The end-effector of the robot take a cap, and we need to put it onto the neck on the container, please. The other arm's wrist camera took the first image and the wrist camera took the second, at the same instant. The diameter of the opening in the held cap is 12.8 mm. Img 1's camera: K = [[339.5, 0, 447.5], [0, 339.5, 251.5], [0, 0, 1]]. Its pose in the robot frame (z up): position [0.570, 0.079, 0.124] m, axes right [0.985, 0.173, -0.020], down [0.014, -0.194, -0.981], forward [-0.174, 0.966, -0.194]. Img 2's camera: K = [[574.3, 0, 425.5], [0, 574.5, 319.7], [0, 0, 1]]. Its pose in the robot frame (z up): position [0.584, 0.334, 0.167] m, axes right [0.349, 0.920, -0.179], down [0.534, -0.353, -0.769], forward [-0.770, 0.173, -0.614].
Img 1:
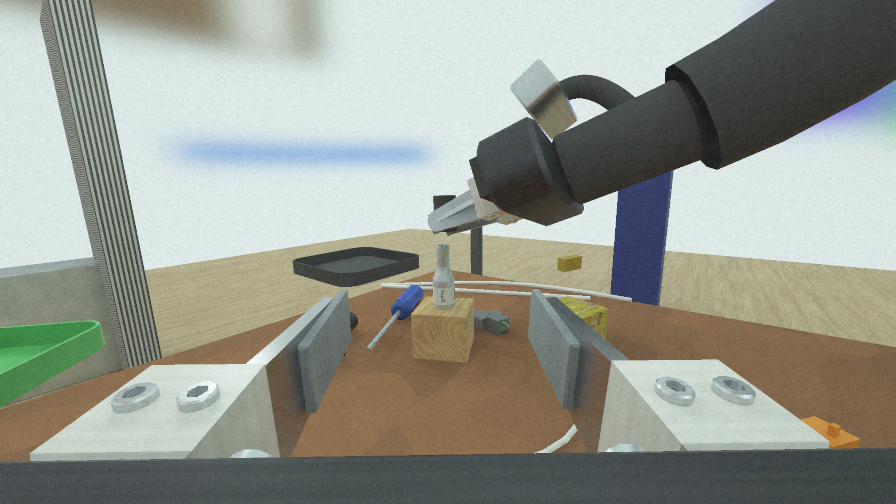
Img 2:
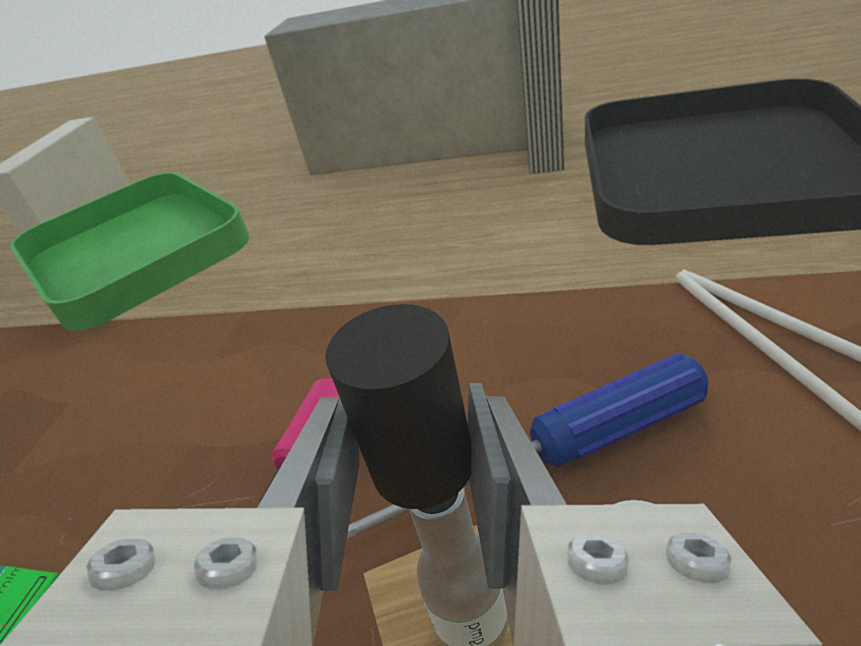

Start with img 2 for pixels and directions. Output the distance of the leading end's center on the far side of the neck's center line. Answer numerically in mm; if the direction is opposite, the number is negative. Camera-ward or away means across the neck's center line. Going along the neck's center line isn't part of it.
-2.4

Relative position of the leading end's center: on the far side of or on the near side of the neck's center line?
near side

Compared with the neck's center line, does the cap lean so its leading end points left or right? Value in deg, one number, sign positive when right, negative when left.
0.0

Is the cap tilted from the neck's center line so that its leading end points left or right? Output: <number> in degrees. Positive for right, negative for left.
0.0
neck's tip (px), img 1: (442, 245)
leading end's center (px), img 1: (445, 230)
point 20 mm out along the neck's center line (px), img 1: (442, 220)
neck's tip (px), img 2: (434, 492)
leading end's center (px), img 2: (422, 464)
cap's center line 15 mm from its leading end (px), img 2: (404, 404)
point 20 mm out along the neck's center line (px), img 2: (413, 421)
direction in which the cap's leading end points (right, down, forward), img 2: [0.18, 0.77, 0.61]
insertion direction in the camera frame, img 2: [0.18, 0.77, 0.61]
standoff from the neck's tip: 11.9 mm
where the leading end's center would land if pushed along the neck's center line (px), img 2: (434, 504)
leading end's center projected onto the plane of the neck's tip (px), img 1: (445, 245)

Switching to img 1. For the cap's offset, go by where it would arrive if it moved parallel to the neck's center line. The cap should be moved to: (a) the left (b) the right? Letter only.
a

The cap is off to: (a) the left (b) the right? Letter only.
b
